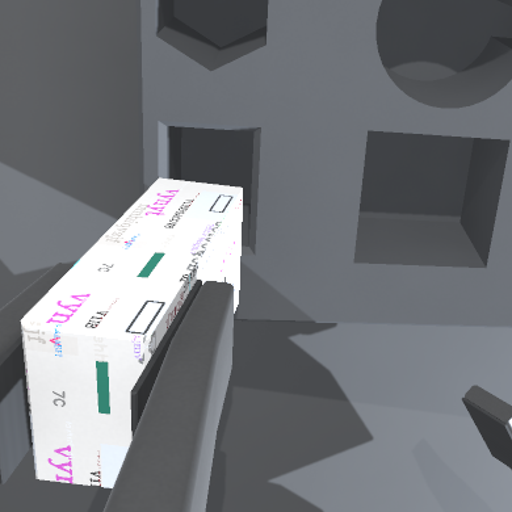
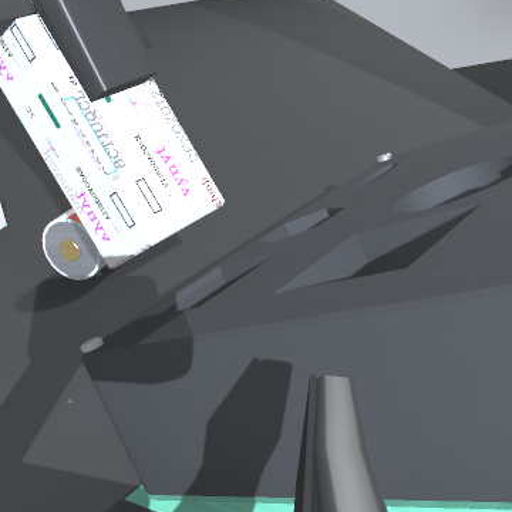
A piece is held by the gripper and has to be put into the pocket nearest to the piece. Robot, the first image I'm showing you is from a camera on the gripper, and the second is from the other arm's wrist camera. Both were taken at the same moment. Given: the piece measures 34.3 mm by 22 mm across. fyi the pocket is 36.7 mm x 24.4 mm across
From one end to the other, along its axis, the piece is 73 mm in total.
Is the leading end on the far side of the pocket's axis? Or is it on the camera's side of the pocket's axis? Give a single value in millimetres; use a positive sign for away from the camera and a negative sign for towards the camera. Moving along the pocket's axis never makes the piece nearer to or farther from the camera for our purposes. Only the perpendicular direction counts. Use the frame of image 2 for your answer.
-4.3
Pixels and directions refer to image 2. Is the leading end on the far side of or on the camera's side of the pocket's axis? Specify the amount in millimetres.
4.3 mm to the camera's side
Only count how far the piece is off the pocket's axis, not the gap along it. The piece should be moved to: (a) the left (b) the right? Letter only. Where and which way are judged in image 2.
b
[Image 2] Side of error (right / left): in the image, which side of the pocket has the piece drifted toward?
Left
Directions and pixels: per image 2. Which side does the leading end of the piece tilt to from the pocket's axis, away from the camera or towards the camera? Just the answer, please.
Towards
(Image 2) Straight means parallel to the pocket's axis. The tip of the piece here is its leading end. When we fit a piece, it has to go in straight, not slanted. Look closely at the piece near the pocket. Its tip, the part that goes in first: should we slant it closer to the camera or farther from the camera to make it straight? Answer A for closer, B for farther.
B
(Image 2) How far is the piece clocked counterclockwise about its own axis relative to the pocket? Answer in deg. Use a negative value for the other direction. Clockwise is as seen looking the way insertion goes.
0
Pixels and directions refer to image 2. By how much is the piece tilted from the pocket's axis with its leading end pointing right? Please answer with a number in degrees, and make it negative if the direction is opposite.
+7
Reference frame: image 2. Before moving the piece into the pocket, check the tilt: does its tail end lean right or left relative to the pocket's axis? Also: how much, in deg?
7 degrees left
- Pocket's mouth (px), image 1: (208, 191)
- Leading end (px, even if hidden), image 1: (201, 241)
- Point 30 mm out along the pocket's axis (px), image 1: (198, 234)
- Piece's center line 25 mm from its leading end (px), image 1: (172, 285)
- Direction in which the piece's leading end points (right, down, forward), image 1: [0.06, -0.38, 0.92]
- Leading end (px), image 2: (169, 236)
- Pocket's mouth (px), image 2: (209, 285)
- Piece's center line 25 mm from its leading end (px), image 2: (127, 164)
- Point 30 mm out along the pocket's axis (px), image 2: (170, 197)
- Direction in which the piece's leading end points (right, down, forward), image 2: [0.50, 0.86, 0.08]
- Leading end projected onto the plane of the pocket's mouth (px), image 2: (195, 294)
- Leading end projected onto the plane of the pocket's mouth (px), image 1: (207, 212)
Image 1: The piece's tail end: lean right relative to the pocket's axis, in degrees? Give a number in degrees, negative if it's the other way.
-10
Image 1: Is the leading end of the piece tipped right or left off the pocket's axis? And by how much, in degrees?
10 degrees right
